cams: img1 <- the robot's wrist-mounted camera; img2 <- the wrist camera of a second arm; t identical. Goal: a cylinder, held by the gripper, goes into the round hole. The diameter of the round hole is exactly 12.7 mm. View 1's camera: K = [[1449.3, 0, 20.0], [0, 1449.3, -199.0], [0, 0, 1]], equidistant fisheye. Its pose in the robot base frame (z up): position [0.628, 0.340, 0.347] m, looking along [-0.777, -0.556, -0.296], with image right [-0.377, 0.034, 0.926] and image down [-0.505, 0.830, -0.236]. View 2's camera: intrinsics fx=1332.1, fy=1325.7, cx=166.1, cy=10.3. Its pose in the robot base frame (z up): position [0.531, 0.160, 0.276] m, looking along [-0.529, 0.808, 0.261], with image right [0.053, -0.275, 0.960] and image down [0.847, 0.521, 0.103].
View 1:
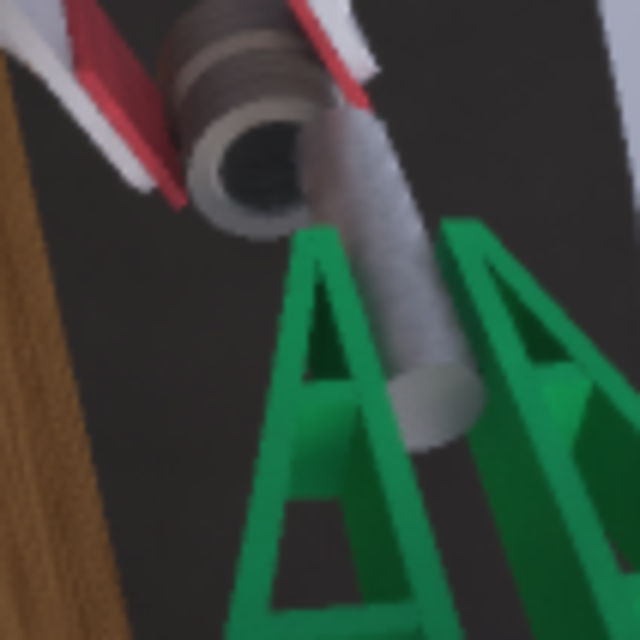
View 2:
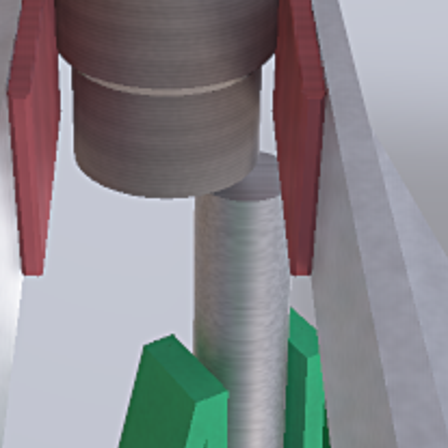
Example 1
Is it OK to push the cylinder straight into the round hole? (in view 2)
No. Shift the cylinder 8.6 mm left. Then guide it straight in.
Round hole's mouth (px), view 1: (272,170)
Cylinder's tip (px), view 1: (339,146)
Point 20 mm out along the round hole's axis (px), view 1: (300,274)
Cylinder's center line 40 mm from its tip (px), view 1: (417,377)
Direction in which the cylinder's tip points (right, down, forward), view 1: [0.00, -0.34, 0.94]
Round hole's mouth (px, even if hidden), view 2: (166,149)
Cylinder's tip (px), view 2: (245,174)
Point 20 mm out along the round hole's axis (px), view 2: (166,301)
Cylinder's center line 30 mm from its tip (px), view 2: (239,393)
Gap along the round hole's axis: 2.8 mm
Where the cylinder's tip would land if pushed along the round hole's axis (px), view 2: (245,152)
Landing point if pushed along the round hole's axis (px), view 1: (334,133)
